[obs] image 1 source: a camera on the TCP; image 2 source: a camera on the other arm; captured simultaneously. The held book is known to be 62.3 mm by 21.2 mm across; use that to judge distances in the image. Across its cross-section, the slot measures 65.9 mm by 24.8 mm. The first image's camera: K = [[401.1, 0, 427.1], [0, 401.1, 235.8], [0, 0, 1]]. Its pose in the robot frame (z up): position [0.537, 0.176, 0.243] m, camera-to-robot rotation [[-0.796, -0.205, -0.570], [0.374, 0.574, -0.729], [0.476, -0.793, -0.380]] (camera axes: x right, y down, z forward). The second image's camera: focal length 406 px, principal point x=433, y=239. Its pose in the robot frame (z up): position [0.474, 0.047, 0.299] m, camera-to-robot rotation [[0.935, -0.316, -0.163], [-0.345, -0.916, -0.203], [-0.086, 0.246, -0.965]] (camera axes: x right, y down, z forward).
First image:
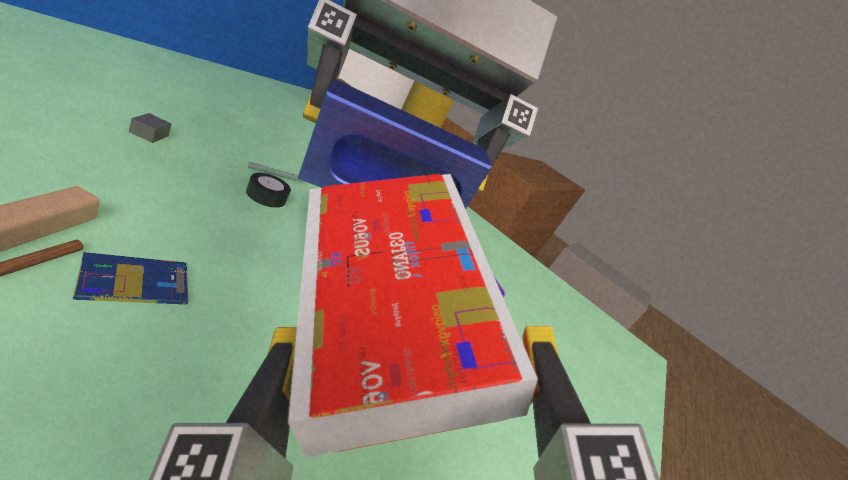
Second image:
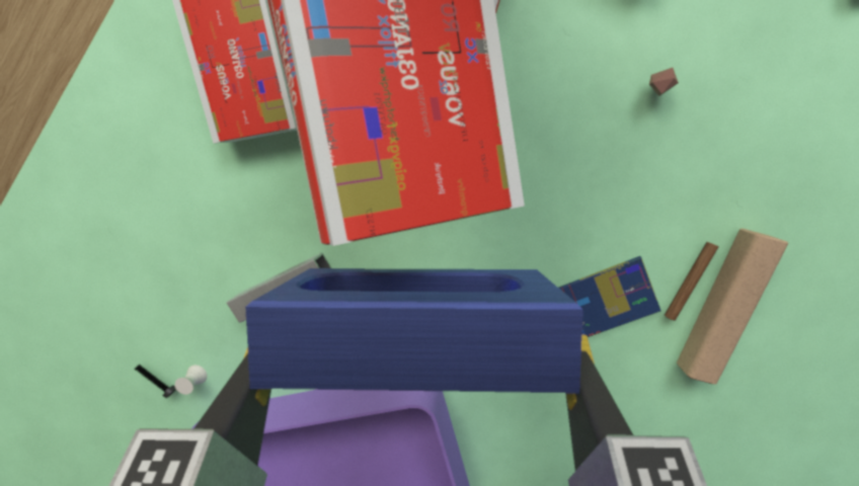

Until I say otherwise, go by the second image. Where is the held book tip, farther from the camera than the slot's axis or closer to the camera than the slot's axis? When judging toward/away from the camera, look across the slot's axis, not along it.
Farther

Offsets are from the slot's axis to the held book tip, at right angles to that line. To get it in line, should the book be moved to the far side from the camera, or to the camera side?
To the camera side, 3.4 mm.

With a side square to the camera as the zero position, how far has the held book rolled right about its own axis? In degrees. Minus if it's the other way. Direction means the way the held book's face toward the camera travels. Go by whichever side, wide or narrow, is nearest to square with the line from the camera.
+23

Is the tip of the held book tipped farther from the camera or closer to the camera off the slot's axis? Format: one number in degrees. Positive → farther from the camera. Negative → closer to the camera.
-1

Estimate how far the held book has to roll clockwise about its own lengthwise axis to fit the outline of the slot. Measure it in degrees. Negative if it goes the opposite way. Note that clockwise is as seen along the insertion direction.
+27

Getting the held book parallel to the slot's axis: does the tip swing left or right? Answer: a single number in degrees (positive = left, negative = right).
+10

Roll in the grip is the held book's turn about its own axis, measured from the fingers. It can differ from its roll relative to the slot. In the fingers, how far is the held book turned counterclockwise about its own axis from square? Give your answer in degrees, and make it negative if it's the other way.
0
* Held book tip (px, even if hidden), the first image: x=384, y=199
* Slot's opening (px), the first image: x=397, y=179
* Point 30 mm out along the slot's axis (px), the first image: x=394, y=211
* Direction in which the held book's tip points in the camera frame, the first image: [-0.17, -0.63, 0.76]
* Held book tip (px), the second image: x=424, y=224
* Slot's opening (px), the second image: x=410, y=280
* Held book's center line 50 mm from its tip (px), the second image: x=394, y=57
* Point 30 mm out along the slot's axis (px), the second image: x=410, y=181
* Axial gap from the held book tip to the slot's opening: 17.0 mm
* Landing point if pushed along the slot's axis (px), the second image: x=424, y=278
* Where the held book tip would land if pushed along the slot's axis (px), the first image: x=386, y=182

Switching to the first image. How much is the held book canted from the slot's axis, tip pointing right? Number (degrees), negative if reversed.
-9

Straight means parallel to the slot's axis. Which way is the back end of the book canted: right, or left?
It's canted right.
